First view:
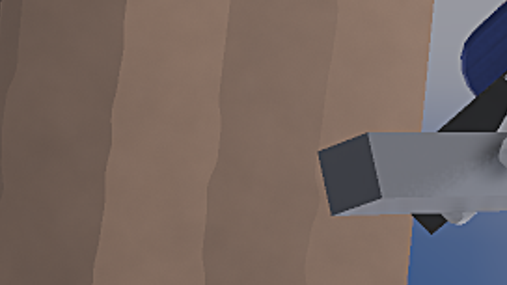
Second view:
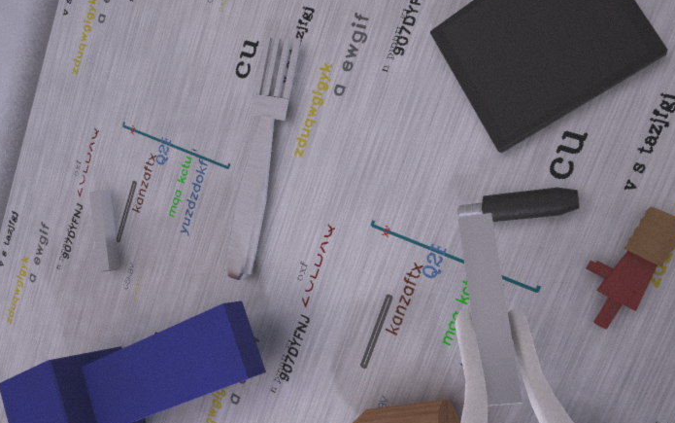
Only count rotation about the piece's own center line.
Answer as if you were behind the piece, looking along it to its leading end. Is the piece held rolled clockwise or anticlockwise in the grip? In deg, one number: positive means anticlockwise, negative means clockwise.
16.6
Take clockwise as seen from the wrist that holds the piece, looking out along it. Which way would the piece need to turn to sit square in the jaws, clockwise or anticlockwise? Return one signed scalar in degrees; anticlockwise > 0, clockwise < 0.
-16.6
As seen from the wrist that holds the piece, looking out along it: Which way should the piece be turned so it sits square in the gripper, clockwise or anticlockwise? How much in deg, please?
16.6 deg clockwise
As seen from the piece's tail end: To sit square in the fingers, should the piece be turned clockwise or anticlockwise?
clockwise
